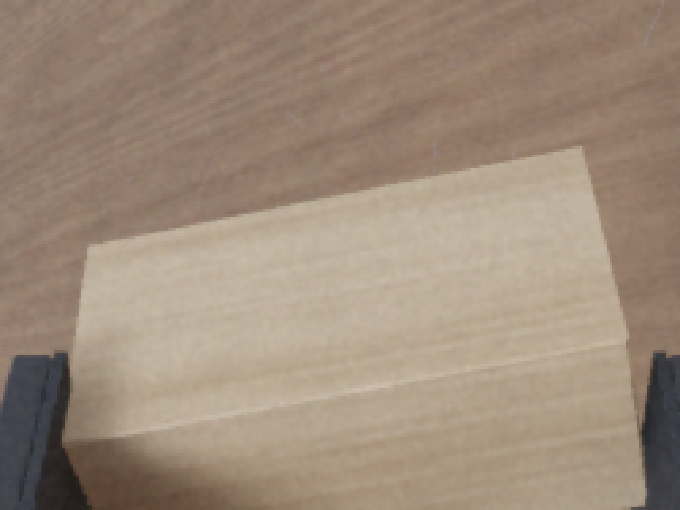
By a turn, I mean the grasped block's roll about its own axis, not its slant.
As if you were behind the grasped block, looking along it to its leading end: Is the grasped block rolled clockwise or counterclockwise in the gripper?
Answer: Counterclockwise

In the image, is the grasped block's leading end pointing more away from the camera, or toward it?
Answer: Away

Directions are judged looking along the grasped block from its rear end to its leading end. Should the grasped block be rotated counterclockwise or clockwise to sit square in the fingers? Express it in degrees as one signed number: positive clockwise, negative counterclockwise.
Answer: 12

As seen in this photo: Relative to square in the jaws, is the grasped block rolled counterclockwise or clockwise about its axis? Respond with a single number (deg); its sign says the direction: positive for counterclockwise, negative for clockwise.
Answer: 12
